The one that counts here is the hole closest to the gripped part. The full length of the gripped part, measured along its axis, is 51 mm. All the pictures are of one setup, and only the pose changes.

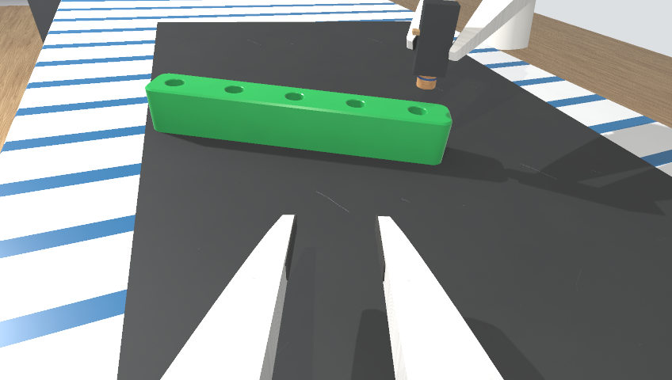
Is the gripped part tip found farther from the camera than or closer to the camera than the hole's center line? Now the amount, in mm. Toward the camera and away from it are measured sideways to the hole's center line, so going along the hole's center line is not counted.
3.8 mm farther
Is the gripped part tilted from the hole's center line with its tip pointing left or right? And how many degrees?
1° right
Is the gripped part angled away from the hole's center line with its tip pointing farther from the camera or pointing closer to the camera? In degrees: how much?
0°
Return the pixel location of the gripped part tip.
(425, 86)
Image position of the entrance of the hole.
(417, 110)

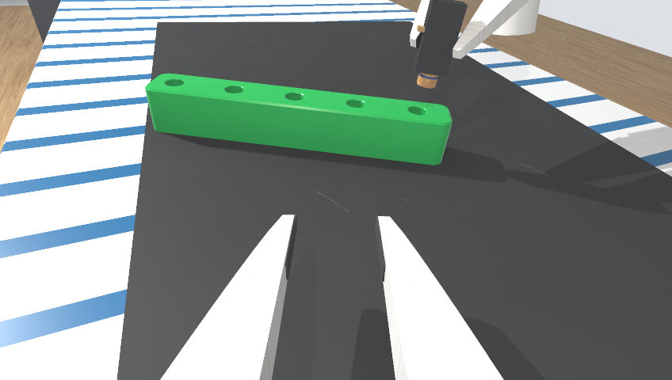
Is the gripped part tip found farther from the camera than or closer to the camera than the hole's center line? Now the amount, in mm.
3.6 mm farther
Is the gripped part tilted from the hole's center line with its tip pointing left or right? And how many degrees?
3° left
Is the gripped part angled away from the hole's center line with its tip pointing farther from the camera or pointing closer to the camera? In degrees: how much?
3° closer
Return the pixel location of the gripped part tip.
(425, 84)
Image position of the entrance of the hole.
(417, 110)

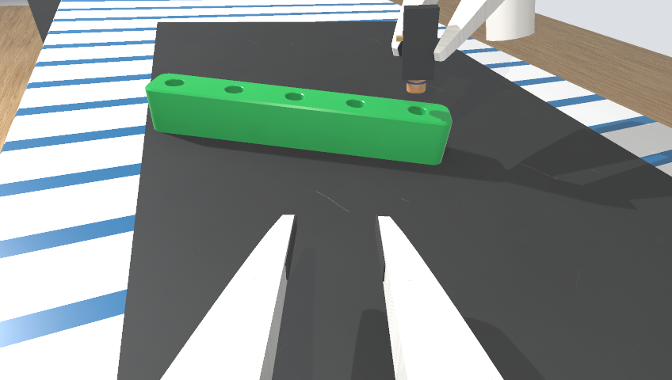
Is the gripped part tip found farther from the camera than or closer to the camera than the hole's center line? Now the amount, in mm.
1.7 mm farther
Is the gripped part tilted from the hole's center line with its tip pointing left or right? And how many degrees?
8° right
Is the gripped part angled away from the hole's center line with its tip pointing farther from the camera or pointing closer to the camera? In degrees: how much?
2° closer
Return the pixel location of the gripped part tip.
(415, 90)
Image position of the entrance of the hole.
(417, 110)

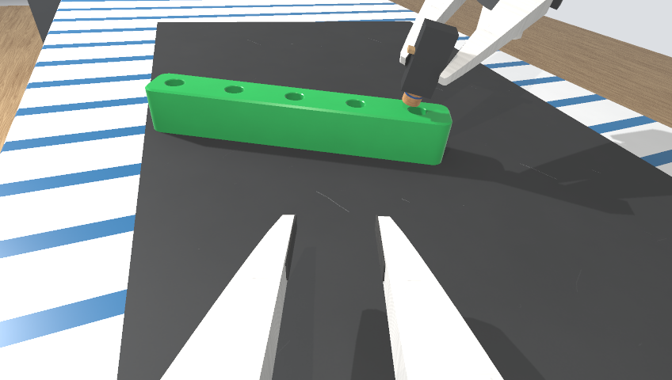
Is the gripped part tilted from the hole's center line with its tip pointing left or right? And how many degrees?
10° left
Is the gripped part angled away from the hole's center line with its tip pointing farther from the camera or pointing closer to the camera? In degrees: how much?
4° farther
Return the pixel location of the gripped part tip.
(410, 101)
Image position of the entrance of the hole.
(417, 110)

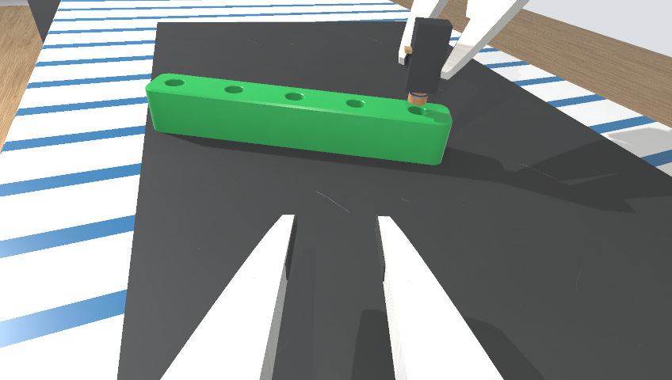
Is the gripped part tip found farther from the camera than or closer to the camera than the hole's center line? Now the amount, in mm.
0.7 mm closer
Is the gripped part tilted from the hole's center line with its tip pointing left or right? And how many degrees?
0°
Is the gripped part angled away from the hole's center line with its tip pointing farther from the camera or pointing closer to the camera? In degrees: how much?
2° farther
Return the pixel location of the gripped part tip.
(416, 101)
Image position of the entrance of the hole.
(417, 110)

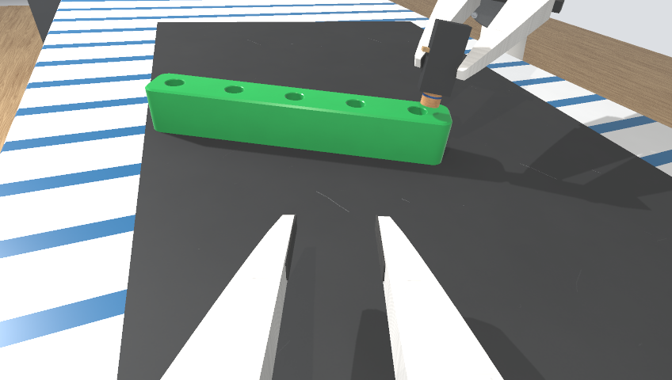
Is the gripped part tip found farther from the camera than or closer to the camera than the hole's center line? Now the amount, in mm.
2.5 mm closer
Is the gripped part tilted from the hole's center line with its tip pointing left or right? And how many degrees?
3° left
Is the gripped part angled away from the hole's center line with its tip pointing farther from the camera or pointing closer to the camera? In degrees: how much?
8° closer
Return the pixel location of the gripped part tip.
(429, 104)
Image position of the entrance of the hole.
(417, 110)

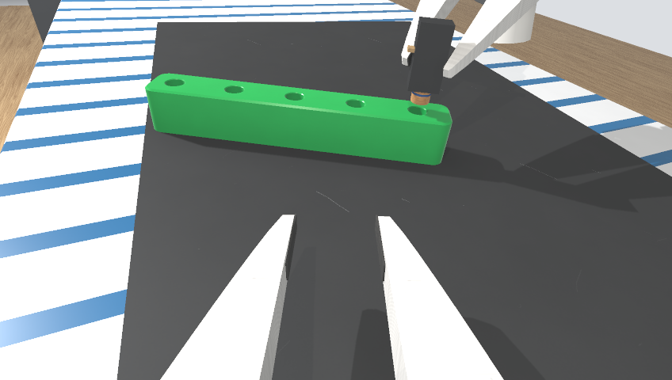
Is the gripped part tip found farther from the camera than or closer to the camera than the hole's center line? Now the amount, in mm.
0.0 mm
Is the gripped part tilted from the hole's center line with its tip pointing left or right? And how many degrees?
0°
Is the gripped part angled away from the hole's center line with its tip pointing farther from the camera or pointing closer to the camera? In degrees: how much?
0°
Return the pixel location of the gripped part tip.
(419, 101)
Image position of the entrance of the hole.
(417, 110)

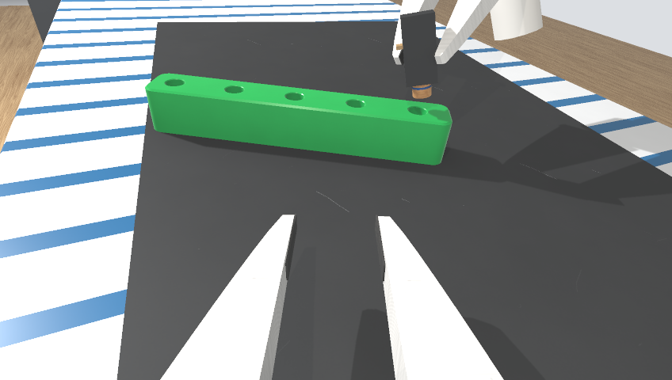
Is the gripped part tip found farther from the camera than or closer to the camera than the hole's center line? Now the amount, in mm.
2.1 mm farther
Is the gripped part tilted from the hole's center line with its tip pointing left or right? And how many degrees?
15° right
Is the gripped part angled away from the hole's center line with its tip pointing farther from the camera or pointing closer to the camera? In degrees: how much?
3° closer
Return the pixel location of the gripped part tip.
(422, 95)
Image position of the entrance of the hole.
(417, 110)
